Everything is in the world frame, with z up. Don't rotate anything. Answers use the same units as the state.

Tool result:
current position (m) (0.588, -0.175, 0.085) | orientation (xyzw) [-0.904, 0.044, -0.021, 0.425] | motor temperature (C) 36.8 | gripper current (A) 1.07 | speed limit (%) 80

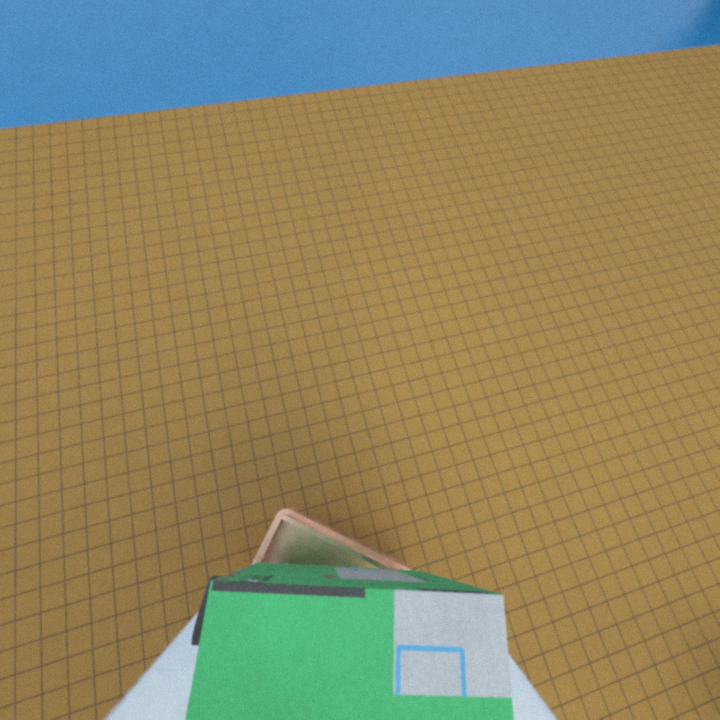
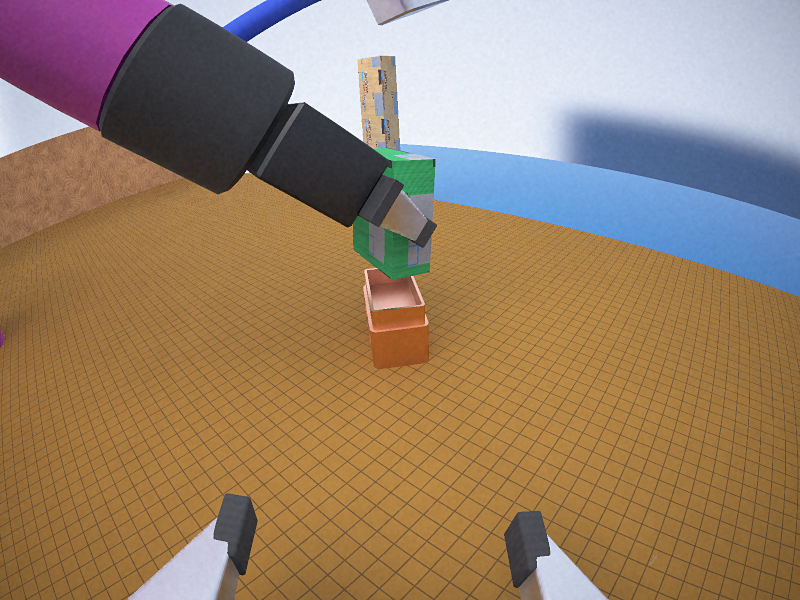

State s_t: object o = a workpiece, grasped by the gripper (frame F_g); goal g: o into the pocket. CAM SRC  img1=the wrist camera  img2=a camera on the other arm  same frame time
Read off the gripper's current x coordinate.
0.588 m
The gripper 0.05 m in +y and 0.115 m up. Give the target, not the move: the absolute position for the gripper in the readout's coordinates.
(0.588, -0.125, 0.200)
